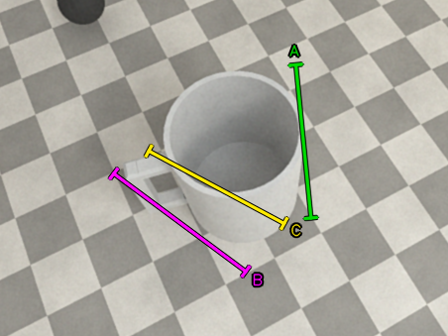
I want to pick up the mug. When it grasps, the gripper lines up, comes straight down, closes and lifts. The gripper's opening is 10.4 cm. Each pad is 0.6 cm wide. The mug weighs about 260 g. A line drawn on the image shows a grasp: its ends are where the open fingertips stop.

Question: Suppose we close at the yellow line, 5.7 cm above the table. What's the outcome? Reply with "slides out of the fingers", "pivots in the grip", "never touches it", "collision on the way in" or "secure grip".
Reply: secure grip
